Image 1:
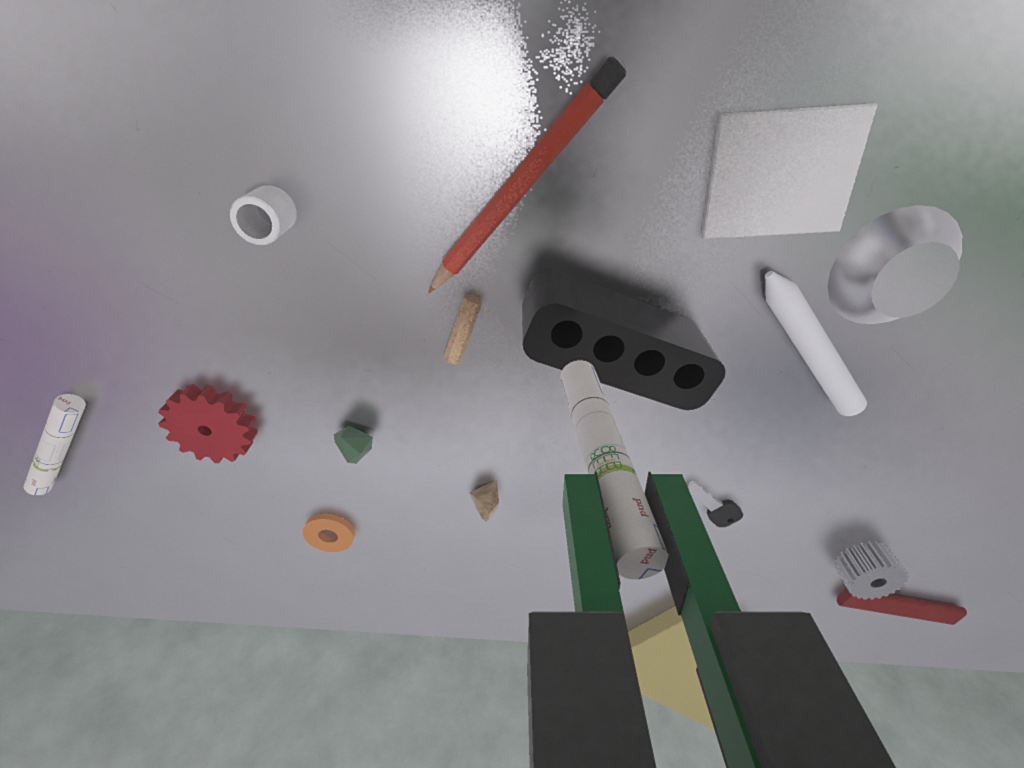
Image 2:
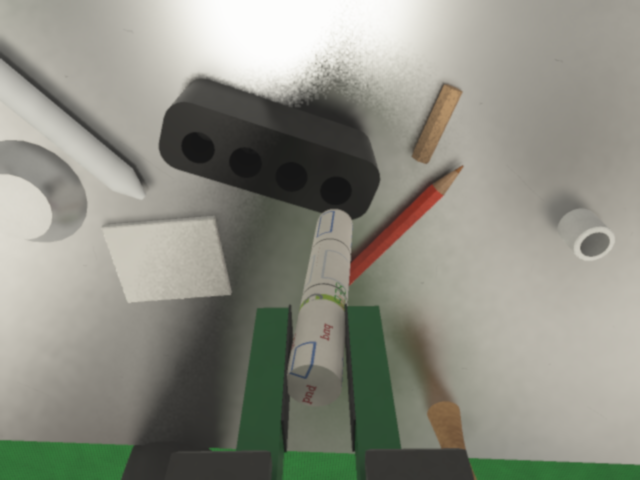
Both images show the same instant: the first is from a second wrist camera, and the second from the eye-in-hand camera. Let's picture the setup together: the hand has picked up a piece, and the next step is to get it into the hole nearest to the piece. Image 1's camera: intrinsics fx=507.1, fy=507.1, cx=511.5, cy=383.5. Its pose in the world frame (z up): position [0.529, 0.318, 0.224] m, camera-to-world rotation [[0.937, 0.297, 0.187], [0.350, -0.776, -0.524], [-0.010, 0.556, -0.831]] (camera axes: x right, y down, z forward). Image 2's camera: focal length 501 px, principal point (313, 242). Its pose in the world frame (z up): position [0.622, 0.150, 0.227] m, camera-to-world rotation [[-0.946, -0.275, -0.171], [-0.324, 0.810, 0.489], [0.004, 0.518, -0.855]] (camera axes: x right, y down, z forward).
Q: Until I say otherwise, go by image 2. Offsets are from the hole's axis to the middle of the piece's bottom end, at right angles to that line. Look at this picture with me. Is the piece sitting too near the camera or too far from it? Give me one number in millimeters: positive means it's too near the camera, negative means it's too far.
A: +0.7 mm
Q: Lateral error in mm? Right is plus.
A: -1.7 mm
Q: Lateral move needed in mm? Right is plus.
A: 1.7 mm
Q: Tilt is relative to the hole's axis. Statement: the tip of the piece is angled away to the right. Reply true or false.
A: true
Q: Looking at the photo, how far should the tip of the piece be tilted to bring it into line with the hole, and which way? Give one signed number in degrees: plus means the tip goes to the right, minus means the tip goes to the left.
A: -6°
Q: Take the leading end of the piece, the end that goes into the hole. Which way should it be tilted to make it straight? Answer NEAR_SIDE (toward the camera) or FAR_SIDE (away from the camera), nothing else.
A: NEAR_SIDE
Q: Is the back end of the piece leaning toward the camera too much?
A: Yes
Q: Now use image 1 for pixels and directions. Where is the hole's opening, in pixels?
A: (566, 334)
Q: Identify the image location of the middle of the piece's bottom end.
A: (577, 375)
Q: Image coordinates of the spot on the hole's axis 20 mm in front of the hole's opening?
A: (570, 359)
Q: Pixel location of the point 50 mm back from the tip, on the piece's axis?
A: (612, 474)
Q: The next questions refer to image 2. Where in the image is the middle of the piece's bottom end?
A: (334, 225)
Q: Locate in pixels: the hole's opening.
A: (335, 191)
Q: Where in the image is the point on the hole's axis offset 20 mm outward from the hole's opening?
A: (338, 213)
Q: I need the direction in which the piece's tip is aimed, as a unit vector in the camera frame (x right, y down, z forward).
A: [0.10, -0.49, 0.87]
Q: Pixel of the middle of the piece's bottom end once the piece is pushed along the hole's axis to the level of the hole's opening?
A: (331, 189)
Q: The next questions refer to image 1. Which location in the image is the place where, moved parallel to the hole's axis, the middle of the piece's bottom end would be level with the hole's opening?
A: (570, 335)
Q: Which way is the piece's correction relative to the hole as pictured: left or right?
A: Left
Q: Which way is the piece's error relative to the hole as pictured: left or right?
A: Right
